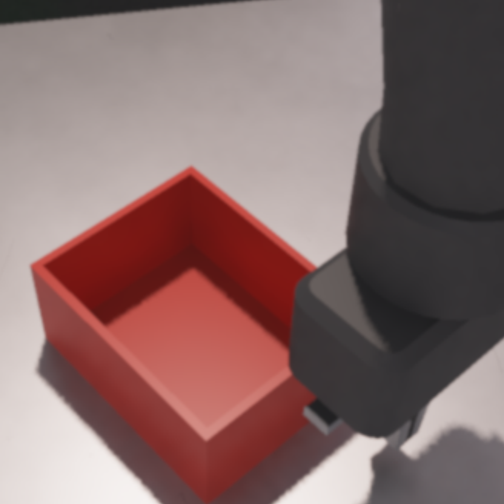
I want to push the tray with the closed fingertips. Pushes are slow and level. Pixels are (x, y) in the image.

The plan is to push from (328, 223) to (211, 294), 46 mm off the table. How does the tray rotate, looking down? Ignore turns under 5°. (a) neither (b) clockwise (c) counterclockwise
a

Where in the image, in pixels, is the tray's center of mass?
(198, 333)
